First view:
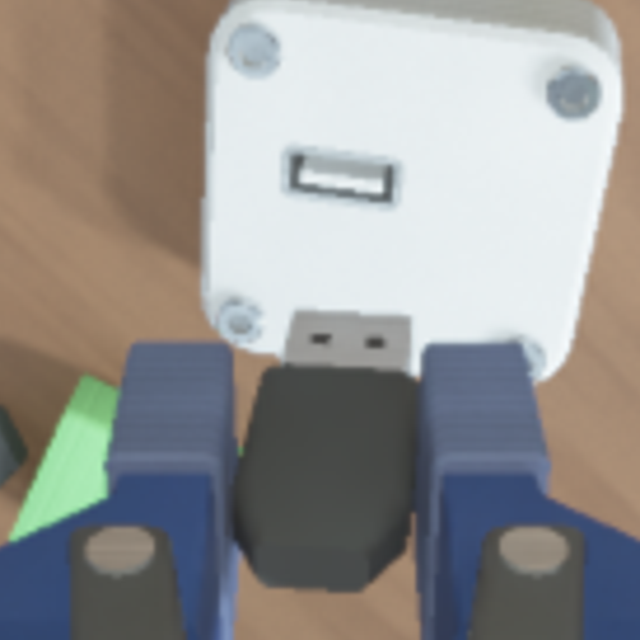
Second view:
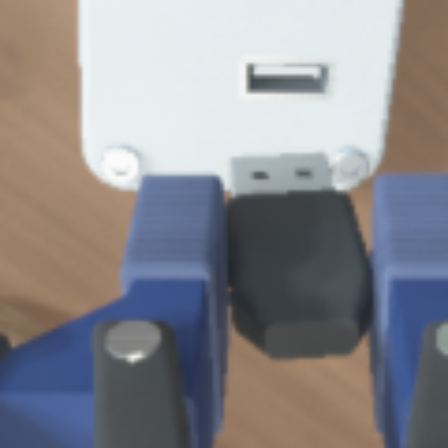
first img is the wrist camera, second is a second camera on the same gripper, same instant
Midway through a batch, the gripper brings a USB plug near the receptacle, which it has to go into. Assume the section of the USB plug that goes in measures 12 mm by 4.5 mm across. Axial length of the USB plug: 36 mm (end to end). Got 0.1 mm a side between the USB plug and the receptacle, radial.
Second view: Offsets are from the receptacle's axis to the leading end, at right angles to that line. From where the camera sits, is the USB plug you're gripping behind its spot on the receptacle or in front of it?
In front

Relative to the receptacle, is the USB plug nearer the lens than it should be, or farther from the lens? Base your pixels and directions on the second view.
Nearer

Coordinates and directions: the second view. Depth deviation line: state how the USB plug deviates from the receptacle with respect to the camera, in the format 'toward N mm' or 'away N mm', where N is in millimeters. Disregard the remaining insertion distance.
toward 2.5 mm

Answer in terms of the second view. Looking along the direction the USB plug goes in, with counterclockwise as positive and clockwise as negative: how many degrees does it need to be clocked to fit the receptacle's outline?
-5°

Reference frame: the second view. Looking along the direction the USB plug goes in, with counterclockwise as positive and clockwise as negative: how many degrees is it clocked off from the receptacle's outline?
5°

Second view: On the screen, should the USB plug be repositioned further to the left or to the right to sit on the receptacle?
It should be repositioned further to the right.

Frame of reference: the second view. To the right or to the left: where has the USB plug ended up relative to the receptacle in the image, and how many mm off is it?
To the left, 4.6 mm
